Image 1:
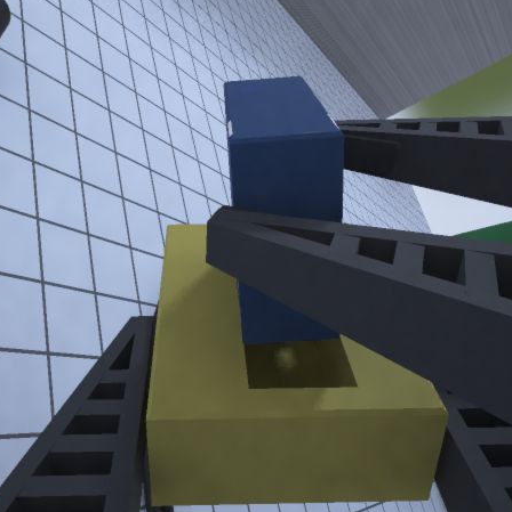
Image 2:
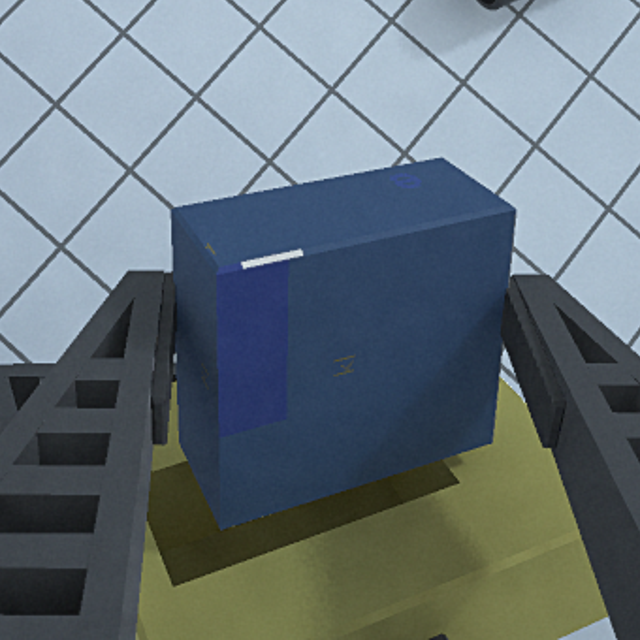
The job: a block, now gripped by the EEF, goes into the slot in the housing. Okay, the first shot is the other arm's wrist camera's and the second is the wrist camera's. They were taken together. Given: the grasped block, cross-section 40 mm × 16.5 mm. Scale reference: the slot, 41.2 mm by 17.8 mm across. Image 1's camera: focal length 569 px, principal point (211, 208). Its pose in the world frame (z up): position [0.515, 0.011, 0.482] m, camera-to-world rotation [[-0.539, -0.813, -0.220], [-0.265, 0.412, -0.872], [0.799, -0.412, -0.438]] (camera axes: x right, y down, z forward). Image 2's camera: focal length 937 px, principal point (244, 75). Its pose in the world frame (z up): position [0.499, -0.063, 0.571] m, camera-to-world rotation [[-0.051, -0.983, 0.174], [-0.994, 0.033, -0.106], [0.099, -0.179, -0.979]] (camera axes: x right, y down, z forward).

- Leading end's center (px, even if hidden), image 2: (335, 446)
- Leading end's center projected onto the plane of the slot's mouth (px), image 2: (334, 462)
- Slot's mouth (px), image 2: (295, 480)
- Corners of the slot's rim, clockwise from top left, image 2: (130, 478), (392, 396), (460, 483), (173, 587)
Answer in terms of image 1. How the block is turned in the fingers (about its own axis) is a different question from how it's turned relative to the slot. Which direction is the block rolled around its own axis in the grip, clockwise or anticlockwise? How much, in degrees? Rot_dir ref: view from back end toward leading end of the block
21.3° anticlockwise
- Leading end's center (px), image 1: (278, 281)
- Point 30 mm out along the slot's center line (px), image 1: (295, 168)
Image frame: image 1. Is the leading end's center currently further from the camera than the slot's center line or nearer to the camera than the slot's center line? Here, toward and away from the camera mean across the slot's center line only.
Further
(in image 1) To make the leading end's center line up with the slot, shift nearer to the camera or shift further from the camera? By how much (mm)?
6.2 mm nearer
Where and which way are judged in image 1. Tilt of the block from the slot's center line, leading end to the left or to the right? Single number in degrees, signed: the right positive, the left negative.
4.3
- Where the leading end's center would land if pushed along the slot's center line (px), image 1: (277, 294)
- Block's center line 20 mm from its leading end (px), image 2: (339, 322)
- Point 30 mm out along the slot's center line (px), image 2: (303, 300)
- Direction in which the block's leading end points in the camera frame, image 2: [0.01, 0.94, 0.33]
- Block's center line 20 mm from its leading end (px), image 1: (275, 191)
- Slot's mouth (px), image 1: (285, 312)
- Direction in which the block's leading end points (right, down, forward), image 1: [0.08, 0.91, 0.42]
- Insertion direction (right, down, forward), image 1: [0.00, 0.90, 0.43]
